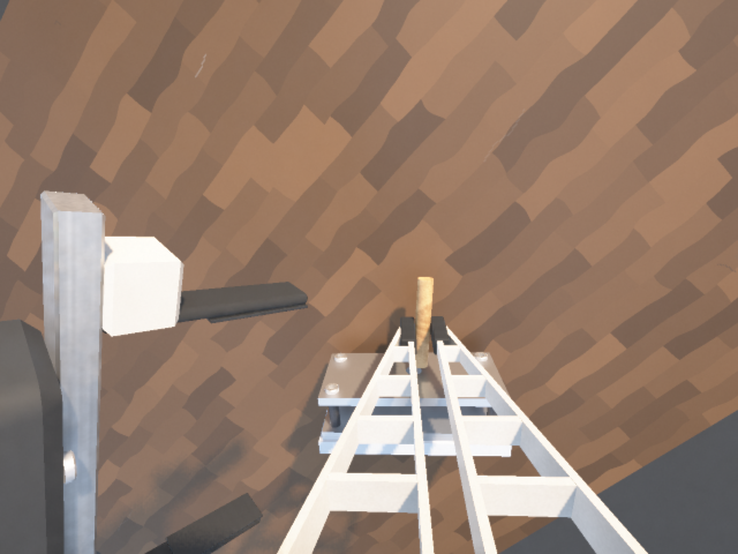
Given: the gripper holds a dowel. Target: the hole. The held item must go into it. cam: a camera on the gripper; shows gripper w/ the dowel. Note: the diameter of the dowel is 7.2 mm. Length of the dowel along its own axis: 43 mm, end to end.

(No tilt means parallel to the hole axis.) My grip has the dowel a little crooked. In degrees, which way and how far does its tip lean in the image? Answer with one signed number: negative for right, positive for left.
4°
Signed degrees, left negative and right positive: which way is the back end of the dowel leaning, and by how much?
+4°
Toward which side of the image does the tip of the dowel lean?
Left
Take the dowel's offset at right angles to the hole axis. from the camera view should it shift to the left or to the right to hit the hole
to the left
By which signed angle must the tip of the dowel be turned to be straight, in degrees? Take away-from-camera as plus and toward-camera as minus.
+6°
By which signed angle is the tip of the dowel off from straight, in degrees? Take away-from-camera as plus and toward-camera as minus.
-6°
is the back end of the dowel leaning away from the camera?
yes
